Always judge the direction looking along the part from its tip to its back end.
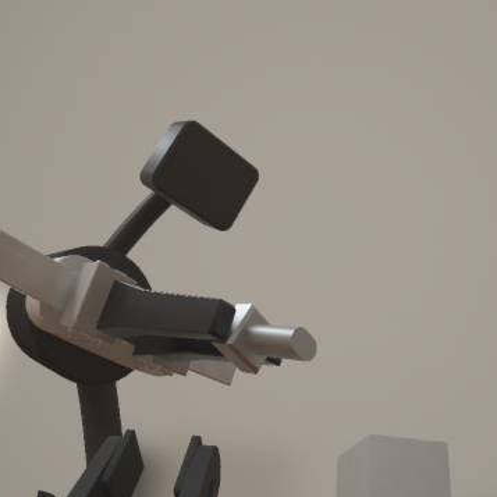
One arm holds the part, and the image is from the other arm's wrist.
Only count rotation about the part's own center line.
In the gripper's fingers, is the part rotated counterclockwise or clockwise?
Clockwise
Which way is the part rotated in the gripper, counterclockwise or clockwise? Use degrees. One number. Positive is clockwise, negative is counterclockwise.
17.7
